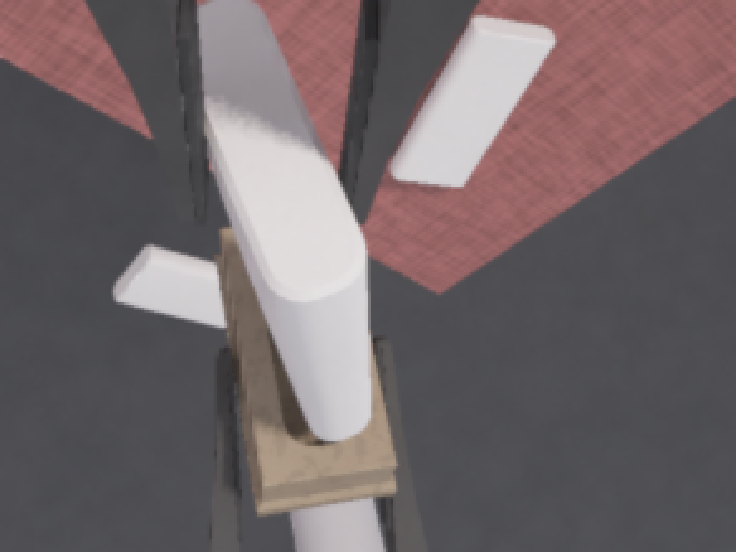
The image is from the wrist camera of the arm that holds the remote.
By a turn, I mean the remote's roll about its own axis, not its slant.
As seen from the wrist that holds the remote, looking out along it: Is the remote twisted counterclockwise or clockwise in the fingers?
counterclockwise

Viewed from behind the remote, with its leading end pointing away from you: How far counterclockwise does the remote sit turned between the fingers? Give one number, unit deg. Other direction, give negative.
23

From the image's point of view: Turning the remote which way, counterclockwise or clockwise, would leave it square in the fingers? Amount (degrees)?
23° clockwise

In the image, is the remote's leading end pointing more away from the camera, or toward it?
away
